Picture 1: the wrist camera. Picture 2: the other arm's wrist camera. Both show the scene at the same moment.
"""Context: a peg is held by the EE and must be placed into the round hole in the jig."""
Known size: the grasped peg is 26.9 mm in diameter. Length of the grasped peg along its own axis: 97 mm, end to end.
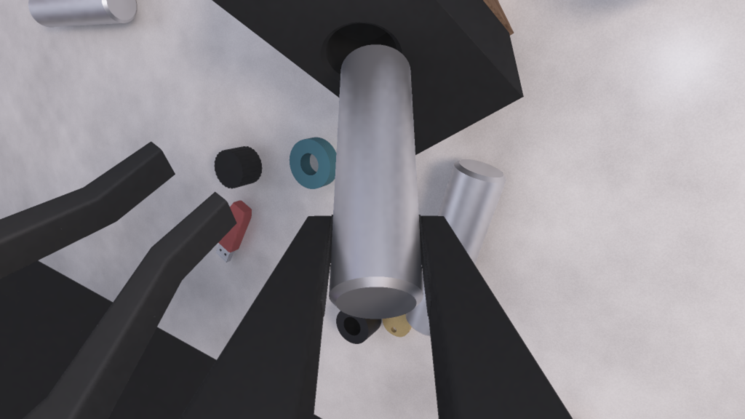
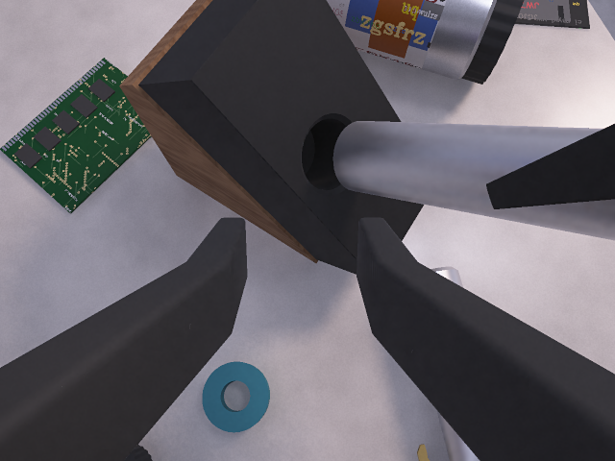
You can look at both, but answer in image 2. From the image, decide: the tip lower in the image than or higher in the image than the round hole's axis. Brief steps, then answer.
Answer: Tip at (355, 156), round hole at (332, 155)
Gap along the axis ≈ 6.8 mm
Pushed straight in, it lands at (343, 154)
Its miss has a component of 1.9 px toward the top of the picture
Scale that way ≈ 2.55 px/mm
Offset = 1.9 / 2.55 = 0.7 mm
Final answer: higher
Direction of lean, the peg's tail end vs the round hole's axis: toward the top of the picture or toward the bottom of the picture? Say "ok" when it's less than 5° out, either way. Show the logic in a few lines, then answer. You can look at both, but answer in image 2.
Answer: Tip at (355, 156)
50 mm back along its center line: (469, 168)
If it were straight, that would be at (469, 168)
The difference has a component of 0.0 px toward the top of the picture
At about 3.27 px/mm, that's 0.0 / 3.27 = 0.0 mm
Its tail end leans asin(0.0 / 50) = 0° that way
Final answer: ok
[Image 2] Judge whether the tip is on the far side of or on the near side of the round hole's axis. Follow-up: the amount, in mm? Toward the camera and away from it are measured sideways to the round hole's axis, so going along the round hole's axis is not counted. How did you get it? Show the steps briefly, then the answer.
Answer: Image 2: tip at (355, 156), round hole at (332, 155)
Image 1: tip at (375, 69), round hole at (361, 57)
Let g be the gap along the axis, d the offset away from image 2's camera, and s the offset downward in image 2
s ≈ -0.7 mm
In image 2 it looks 8.7 mm out along the axis: 0.68 g + 0.74 d = 8.7
In image 1 it looks 5.6 mm across the axis (right is positive): 0.99 d - 0.17 s = 5.6
Solving: g = 6.8 mm, d = 5.5 mm
Final answer: 5.5 mm to the far side
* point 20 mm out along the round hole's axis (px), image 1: (360, 92)
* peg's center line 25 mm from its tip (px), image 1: (375, 116)
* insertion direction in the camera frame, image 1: [0.00, -0.83, 0.55]
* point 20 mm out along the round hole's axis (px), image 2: (370, 159)
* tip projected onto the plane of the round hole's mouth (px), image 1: (375, 57)
